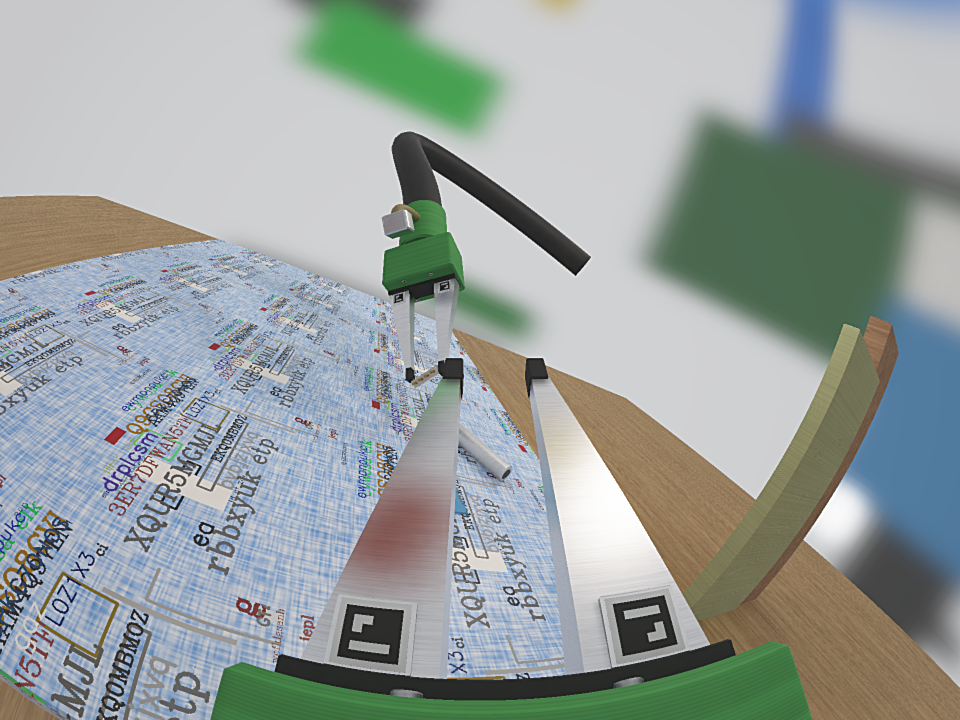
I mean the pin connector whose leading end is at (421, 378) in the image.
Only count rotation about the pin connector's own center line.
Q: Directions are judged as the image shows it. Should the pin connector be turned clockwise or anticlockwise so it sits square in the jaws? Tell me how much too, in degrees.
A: 20 degrees clockwise

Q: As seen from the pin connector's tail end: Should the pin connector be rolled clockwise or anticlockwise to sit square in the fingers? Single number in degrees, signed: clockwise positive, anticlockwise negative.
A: -20

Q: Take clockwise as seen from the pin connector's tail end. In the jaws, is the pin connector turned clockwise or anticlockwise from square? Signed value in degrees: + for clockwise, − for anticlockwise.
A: 20

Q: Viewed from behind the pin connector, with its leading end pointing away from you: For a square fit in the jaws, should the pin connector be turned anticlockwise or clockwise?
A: anticlockwise
